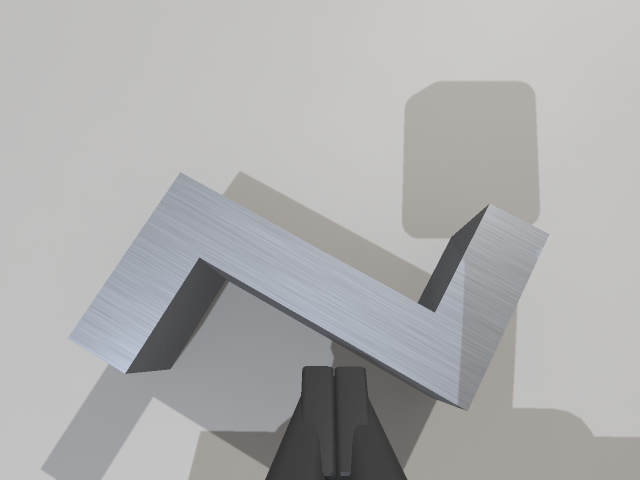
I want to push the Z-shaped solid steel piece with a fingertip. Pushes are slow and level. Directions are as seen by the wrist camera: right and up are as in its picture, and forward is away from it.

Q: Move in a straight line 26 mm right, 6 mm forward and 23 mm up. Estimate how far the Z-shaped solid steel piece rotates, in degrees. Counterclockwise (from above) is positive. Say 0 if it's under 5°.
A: 28

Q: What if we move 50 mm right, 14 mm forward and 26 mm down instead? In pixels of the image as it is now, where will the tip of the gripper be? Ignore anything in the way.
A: (531, 463)

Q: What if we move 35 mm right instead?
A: (491, 377)

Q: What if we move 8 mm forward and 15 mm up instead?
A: (332, 305)

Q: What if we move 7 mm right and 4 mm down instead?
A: (365, 394)

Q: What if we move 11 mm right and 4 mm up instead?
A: (384, 360)
